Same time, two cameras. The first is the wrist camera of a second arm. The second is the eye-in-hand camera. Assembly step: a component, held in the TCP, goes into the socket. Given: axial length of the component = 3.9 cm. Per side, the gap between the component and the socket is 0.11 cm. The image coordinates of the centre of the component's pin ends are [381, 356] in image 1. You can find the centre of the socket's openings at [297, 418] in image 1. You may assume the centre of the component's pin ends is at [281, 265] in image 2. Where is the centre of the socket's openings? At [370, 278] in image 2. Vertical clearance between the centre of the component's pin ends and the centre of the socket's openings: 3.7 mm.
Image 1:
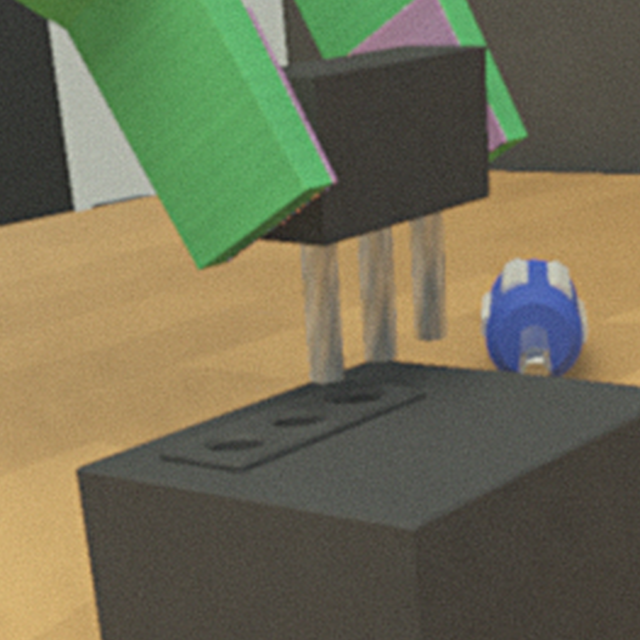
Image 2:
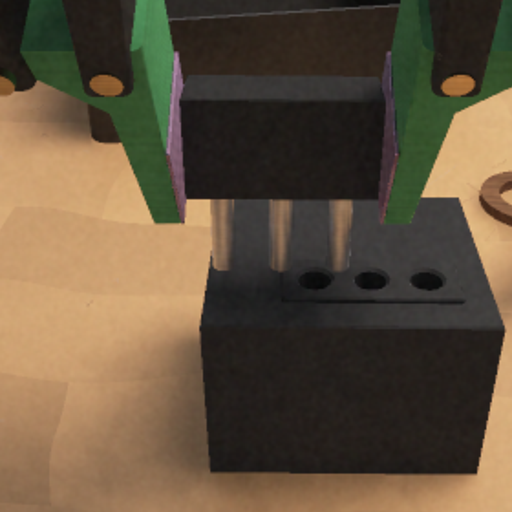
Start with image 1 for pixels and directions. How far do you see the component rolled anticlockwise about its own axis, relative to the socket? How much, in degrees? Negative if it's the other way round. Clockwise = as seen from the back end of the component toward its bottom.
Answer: +1
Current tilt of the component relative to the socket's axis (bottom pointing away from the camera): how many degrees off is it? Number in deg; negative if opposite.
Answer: +2
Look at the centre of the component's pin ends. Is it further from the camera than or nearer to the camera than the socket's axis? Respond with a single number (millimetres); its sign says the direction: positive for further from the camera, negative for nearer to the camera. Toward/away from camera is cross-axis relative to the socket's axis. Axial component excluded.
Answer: +15
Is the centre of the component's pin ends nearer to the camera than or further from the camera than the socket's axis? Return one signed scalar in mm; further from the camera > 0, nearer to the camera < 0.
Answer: +15
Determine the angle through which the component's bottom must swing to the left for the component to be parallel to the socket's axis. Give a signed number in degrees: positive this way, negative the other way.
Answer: -1
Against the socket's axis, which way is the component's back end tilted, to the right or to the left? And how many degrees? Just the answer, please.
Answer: right, 1 deg
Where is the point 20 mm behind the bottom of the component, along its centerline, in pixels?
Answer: [373, 210]
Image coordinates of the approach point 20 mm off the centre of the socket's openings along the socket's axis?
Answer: [283, 264]
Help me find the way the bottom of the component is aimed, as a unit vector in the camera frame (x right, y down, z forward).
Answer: [0.06, 0.92, 0.40]
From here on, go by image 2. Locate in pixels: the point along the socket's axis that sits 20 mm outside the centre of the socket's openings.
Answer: [376, 197]
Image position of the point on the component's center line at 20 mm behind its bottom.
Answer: [281, 180]
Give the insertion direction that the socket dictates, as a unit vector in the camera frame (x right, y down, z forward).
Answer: [0.00, 0.84, 0.55]
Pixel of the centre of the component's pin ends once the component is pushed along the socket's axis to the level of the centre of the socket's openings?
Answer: [281, 279]
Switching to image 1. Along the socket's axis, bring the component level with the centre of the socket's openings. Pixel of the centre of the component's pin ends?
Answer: [383, 383]
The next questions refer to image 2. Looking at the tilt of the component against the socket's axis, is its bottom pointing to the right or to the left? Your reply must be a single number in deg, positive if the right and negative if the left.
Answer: 0
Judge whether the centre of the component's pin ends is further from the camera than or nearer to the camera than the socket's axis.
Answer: nearer
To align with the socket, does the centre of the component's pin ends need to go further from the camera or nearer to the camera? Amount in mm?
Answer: further, 2 mm
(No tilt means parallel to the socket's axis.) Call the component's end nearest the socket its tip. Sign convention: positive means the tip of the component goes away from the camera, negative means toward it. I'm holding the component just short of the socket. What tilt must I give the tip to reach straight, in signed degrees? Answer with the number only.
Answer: 2
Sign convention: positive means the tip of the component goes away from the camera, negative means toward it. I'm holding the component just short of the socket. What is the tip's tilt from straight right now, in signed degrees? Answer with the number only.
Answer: -2
